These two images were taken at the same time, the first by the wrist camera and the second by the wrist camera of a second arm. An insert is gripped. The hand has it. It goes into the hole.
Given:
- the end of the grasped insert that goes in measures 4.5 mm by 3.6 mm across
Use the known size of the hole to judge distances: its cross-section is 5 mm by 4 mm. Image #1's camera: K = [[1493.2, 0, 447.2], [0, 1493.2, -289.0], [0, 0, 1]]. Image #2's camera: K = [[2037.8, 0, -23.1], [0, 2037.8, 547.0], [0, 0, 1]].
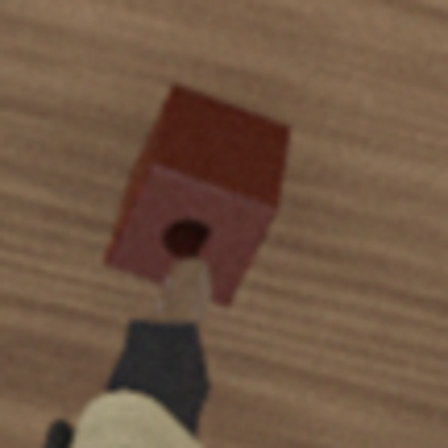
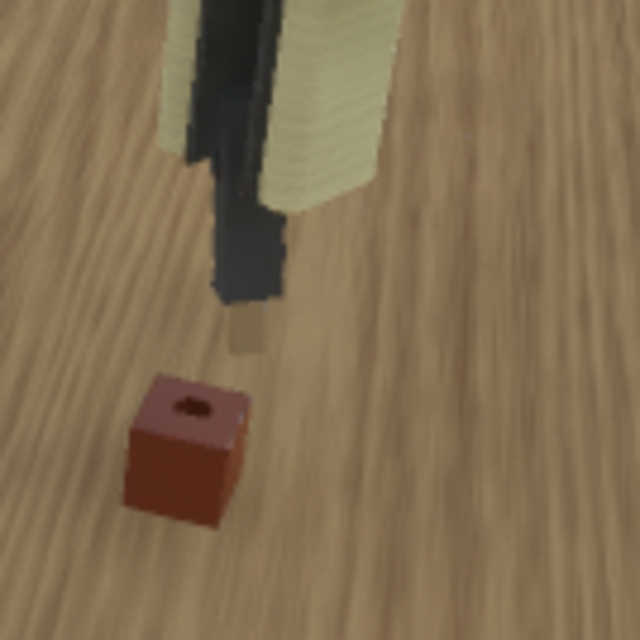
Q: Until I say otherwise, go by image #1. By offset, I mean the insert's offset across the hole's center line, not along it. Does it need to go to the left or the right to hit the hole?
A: left
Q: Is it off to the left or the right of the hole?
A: right
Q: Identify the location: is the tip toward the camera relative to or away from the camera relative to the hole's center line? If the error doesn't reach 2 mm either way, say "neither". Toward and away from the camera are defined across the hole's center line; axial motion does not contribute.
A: Toward
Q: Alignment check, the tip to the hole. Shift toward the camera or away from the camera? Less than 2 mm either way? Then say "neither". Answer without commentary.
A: Away
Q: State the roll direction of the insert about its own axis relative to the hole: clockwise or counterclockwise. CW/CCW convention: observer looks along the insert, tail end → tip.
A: Counterclockwise
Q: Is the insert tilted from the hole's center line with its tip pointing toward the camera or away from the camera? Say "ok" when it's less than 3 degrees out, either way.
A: Toward
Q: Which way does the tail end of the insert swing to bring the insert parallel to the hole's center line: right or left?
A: Right
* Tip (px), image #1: (194, 277)
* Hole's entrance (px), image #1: (189, 240)
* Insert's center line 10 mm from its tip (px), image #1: (163, 376)
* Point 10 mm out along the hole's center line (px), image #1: (170, 320)
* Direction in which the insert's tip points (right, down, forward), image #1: [0.09, -0.44, 0.89]
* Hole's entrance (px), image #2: (192, 408)
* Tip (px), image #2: (246, 349)
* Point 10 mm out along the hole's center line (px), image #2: (201, 342)
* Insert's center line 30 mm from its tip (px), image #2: (251, 116)
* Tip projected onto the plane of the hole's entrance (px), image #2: (235, 419)
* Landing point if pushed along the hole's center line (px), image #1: (212, 196)
